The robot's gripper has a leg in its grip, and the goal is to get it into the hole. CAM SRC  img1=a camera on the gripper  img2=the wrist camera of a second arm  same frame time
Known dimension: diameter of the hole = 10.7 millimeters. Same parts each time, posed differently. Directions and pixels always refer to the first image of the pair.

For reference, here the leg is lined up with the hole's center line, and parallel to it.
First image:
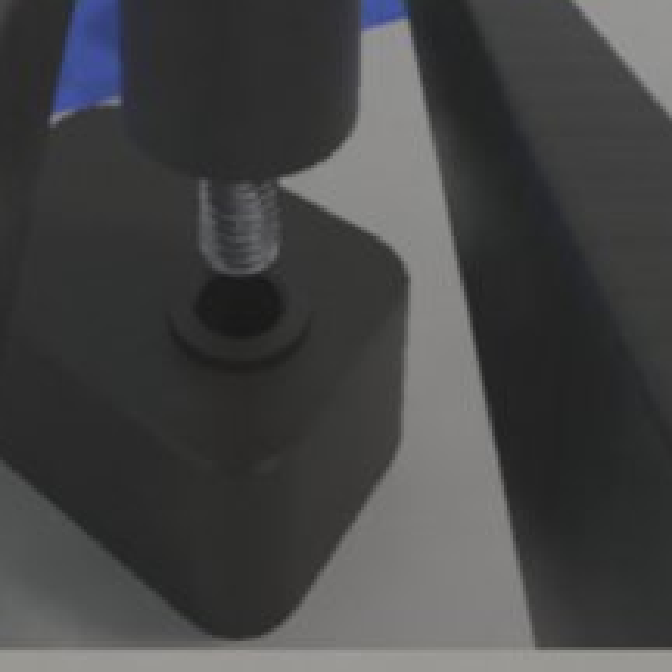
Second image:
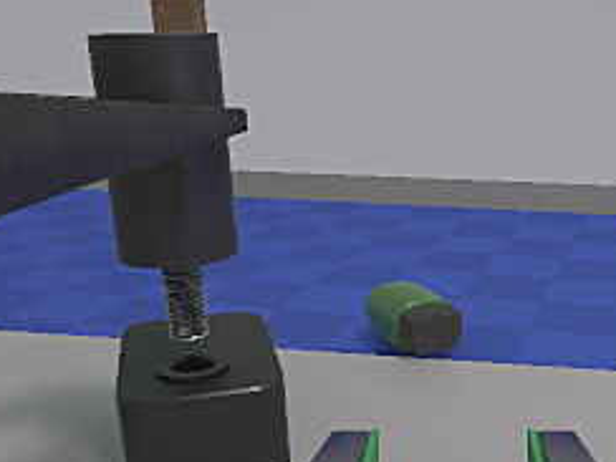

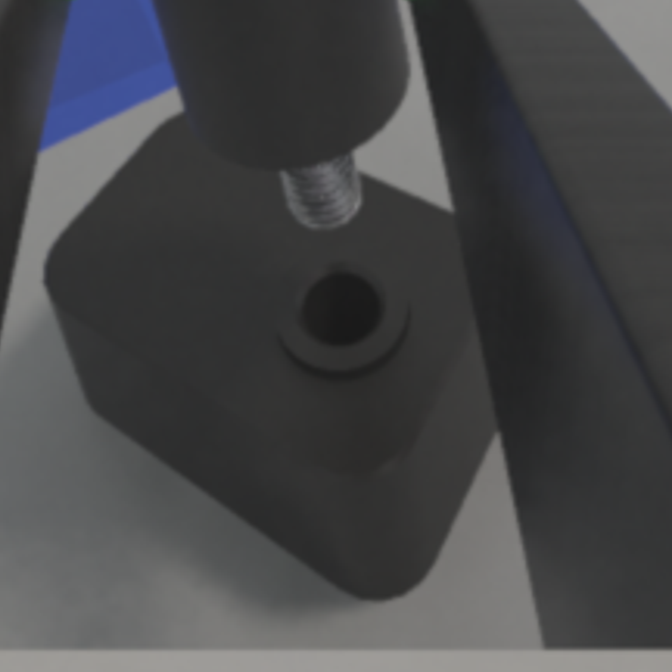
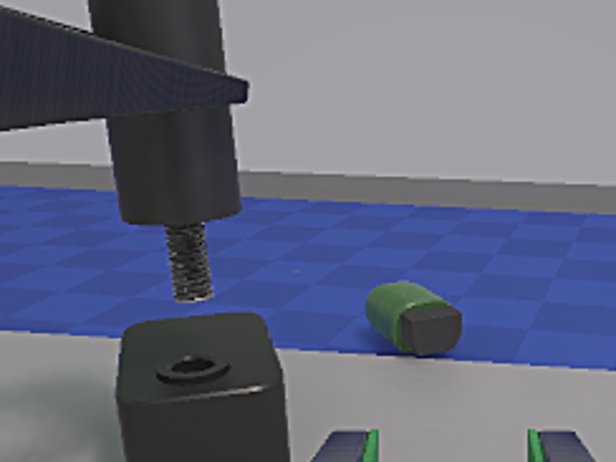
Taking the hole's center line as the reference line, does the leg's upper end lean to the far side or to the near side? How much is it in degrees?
0°
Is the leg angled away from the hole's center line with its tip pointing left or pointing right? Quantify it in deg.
2° right
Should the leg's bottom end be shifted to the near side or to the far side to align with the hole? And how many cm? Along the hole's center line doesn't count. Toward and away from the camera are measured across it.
0.21 cm to the near side
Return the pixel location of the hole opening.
(340, 303)
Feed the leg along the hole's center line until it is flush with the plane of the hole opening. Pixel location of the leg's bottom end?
(343, 288)
